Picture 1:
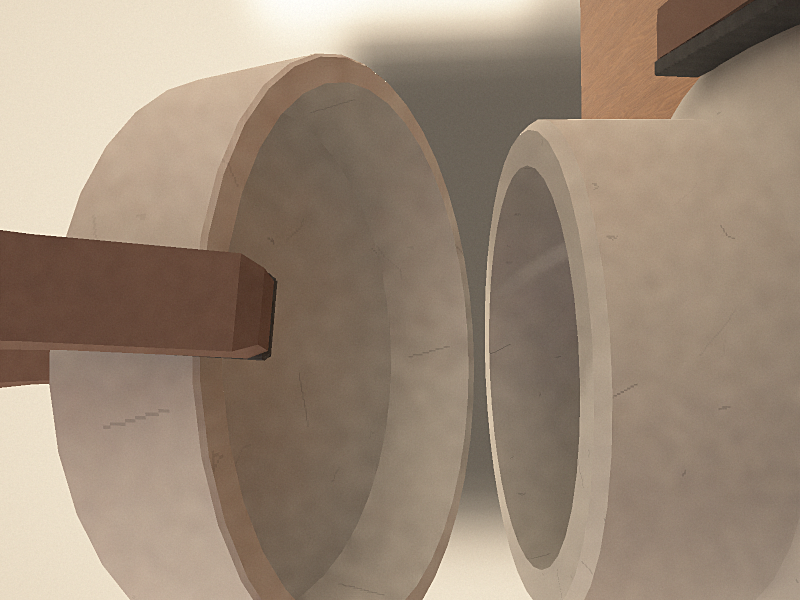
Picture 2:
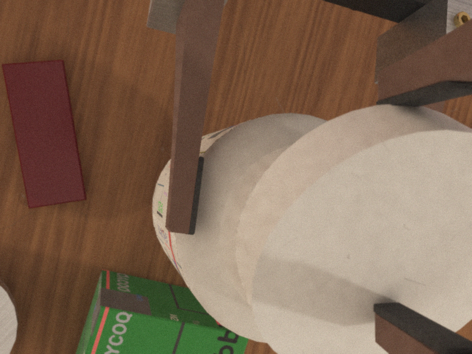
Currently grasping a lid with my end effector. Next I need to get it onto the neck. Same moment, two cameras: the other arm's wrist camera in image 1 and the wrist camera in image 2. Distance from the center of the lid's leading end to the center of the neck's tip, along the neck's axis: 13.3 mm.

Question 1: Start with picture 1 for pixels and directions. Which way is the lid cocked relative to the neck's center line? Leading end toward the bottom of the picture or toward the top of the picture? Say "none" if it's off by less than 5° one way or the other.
none
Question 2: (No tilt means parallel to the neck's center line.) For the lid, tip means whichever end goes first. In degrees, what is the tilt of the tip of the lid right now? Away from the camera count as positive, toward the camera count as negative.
-27°
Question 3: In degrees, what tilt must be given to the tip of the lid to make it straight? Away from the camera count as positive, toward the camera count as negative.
+27°
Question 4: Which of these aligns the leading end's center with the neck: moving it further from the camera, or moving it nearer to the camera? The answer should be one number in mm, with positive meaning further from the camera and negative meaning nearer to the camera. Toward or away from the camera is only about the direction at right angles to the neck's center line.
4.6
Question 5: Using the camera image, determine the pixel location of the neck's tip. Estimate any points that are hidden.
(522, 363)
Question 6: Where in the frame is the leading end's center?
(384, 347)
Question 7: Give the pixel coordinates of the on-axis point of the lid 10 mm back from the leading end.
(288, 350)
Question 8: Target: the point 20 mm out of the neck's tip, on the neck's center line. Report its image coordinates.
(311, 367)
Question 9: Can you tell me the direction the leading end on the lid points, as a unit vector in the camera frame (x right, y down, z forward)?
[0.91, -0.06, -0.41]
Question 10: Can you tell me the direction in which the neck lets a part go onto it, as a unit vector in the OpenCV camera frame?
[1.00, -0.02, 0.05]
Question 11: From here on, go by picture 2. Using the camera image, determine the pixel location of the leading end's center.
(363, 230)
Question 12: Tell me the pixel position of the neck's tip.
(334, 242)
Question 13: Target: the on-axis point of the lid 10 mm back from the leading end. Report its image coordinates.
(391, 263)
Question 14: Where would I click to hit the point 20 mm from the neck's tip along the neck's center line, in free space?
(391, 261)
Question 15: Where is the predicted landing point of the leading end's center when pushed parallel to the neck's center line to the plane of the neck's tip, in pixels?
(329, 221)
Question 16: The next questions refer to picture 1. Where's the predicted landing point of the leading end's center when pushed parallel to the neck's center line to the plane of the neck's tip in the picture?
(533, 344)
